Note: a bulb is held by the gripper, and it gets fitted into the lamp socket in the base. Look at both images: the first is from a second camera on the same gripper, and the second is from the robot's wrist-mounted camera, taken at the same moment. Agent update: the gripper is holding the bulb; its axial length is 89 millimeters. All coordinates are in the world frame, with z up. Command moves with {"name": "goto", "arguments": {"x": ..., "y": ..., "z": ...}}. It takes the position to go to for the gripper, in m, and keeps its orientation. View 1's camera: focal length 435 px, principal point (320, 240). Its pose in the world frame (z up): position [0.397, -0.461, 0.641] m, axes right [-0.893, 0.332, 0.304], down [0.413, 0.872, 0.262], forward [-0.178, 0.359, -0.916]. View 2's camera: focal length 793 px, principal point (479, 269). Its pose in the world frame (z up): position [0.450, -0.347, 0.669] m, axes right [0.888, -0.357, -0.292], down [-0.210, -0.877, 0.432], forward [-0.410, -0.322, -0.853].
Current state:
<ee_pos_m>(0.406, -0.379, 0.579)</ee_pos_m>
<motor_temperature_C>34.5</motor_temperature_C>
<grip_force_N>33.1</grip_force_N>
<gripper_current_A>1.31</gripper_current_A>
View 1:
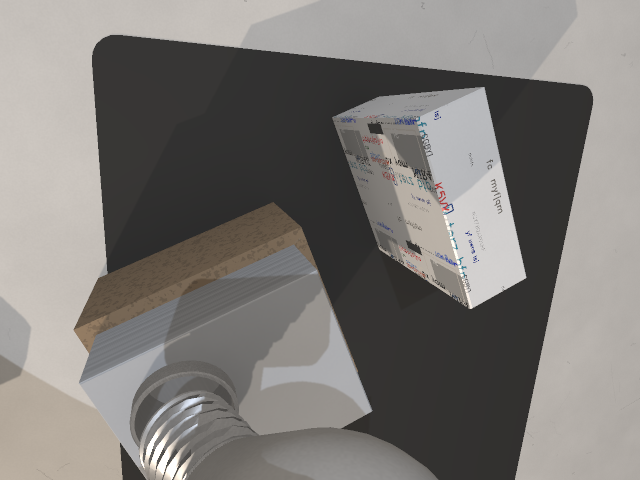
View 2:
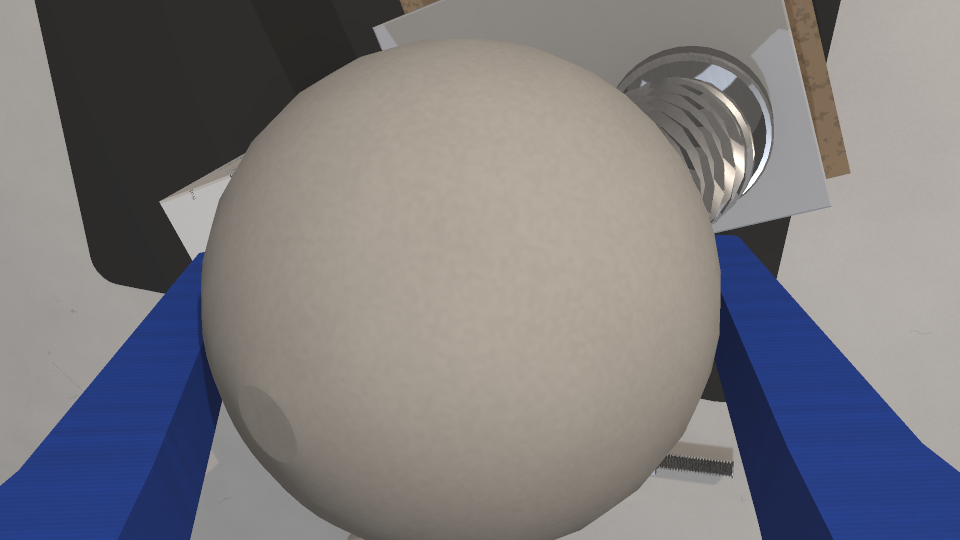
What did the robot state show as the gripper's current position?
(0.406, -0.379, 0.579)
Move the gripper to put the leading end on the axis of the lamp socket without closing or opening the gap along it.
{"name": "goto", "arguments": {"x": 0.406, "y": -0.379, "z": 0.579}}
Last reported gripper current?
1.31 A
